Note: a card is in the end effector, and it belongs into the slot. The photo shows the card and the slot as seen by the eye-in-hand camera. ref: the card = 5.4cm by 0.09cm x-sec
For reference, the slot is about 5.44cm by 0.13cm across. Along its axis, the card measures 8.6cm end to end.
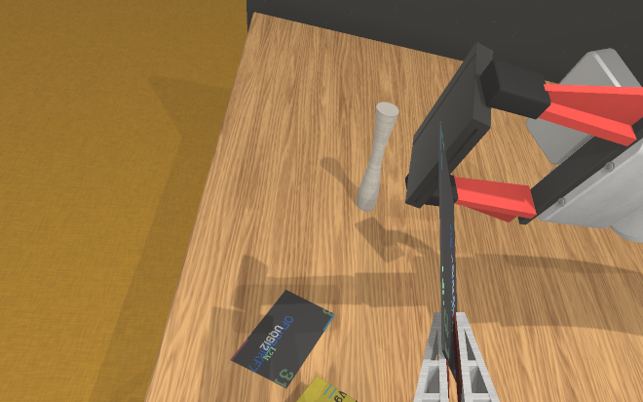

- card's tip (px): [447, 167]
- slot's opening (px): [442, 169]
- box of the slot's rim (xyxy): [415, 129, 477, 201]
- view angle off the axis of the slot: 49°
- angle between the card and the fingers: 31°
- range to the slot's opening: 19.7 cm
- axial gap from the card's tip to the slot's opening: 2 mm
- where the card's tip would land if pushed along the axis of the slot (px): [447, 164]
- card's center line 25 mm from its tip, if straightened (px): [443, 217]

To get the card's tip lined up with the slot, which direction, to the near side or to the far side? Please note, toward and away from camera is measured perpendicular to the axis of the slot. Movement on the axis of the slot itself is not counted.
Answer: far side

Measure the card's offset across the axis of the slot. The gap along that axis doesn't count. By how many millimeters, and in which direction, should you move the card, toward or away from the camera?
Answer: 3 mm away from the camera

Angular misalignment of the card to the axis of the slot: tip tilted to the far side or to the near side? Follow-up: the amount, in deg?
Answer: 3° to the near side

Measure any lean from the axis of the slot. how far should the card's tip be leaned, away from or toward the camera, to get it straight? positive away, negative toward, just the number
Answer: +3°

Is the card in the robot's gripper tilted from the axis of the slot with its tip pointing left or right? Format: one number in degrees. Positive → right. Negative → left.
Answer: -5

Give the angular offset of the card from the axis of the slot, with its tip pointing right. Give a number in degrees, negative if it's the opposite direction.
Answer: -5

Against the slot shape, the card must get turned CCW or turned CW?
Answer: CW

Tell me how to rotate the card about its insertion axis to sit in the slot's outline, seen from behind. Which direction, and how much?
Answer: Clockwise, 35 degrees

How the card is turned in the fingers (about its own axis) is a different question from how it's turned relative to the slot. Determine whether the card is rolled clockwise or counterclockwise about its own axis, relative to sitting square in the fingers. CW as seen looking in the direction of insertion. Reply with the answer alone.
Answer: counterclockwise
